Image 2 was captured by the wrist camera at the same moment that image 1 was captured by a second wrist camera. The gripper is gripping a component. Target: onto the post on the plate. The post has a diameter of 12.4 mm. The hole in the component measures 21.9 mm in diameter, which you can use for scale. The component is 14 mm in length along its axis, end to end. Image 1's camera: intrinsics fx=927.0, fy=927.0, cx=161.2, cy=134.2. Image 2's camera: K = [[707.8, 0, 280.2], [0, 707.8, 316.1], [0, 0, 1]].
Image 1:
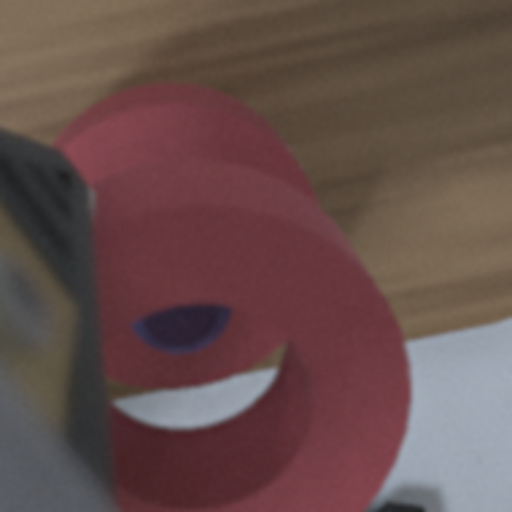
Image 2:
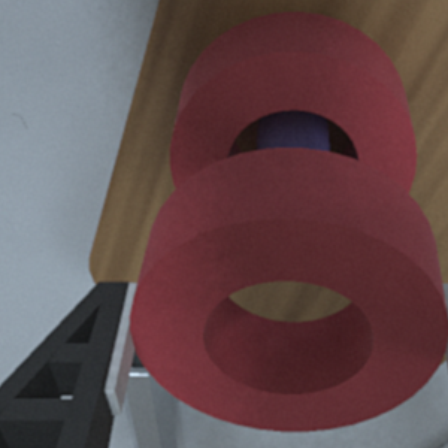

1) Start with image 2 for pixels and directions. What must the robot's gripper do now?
It's lined up and straight, so slide it straight on.
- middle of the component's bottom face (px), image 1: (185, 338)
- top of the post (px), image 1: (180, 312)
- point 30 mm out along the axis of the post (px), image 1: (199, 471)
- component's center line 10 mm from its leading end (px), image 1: (193, 388)
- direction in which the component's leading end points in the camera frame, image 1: [-0.06, -0.27, 0.96]
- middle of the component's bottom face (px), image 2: (291, 269)
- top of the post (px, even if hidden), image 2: (292, 239)
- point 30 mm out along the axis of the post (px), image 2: (293, 404)
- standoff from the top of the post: 6 mm
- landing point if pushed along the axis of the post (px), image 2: (291, 240)
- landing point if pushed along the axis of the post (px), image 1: (182, 312)
